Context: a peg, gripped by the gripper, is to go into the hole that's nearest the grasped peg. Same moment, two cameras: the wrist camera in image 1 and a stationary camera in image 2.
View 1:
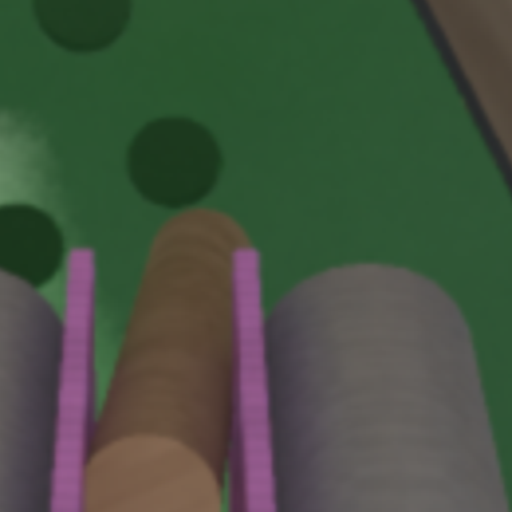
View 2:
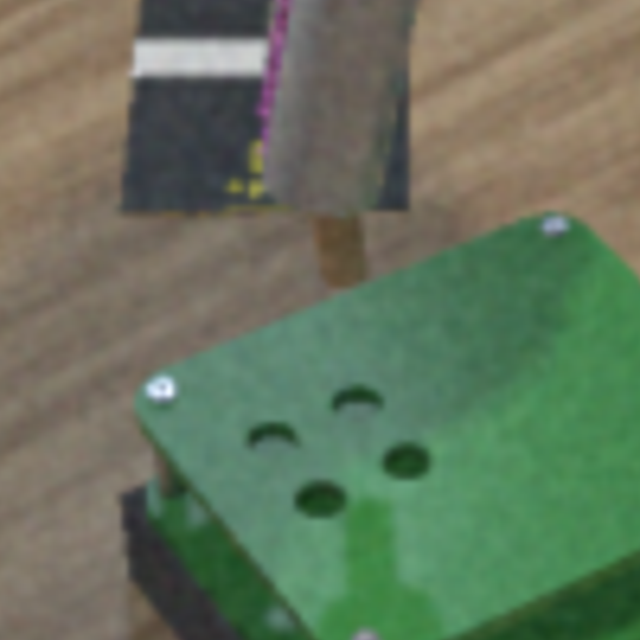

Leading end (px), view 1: (201, 259)
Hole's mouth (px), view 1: (174, 164)
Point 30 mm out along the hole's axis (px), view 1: (175, 281)
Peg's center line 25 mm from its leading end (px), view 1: (179, 359)
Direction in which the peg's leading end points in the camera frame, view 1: [0.09, -0.31, 0.95]
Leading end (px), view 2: (344, 271)
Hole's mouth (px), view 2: (356, 403)
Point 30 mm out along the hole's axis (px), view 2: (348, 266)
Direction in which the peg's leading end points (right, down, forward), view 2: [0.04, 0.63, 0.78]
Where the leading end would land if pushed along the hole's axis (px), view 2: (352, 395)
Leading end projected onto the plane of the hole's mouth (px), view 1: (196, 155)

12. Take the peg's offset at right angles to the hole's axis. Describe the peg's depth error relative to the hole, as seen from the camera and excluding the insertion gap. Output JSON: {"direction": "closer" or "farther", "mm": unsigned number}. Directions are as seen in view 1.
{"direction": "closer", "mm": 0.7}

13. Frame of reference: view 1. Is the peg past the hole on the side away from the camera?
No

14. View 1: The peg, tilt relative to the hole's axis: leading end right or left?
Right

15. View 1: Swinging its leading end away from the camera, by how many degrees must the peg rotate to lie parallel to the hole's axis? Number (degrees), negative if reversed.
-4.4

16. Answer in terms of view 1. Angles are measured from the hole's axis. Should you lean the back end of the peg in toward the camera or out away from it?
away
